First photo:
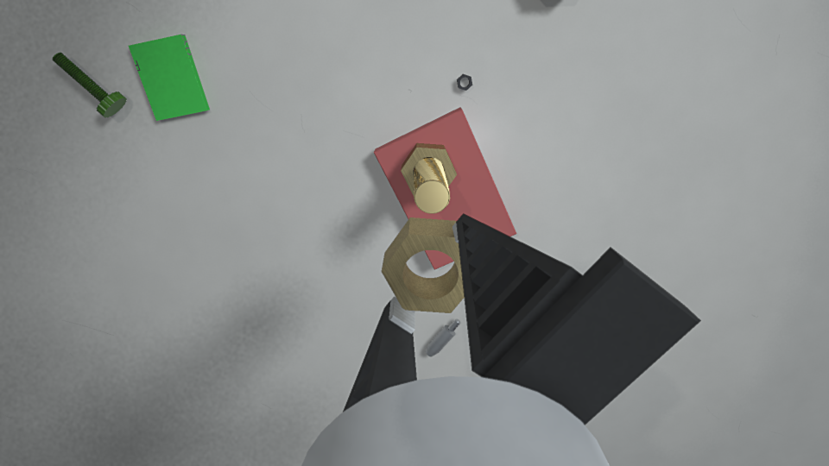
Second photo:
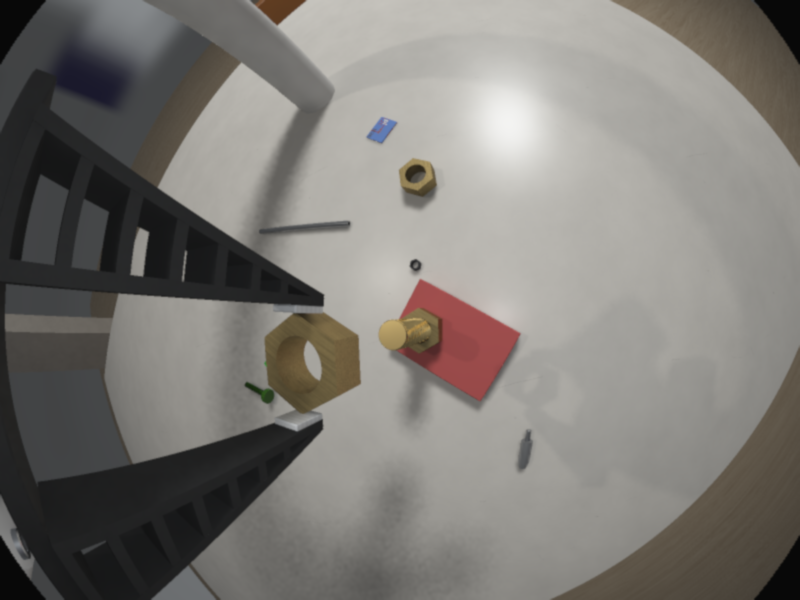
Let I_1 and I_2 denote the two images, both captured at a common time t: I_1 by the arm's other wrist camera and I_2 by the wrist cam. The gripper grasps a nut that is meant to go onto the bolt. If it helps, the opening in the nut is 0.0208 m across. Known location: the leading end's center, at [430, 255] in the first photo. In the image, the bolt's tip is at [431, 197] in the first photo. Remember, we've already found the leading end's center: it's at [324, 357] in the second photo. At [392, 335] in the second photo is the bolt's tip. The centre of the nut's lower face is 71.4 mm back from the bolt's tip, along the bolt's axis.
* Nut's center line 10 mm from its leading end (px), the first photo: [430, 266]
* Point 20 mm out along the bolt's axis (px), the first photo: [433, 208]
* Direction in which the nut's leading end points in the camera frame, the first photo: [0.02, -0.39, 0.92]
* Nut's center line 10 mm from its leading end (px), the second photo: [309, 361]
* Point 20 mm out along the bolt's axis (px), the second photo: [378, 337]
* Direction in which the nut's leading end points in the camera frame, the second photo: [0.34, 0.01, 0.94]
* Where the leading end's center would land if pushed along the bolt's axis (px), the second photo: [391, 342]
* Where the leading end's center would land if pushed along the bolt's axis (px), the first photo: [426, 203]
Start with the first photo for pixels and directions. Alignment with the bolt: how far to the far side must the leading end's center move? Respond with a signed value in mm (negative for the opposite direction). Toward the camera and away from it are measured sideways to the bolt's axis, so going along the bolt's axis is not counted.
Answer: -3.4
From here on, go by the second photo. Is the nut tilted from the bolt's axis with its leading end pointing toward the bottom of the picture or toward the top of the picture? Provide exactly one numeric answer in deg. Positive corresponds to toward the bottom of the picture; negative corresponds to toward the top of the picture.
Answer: -3
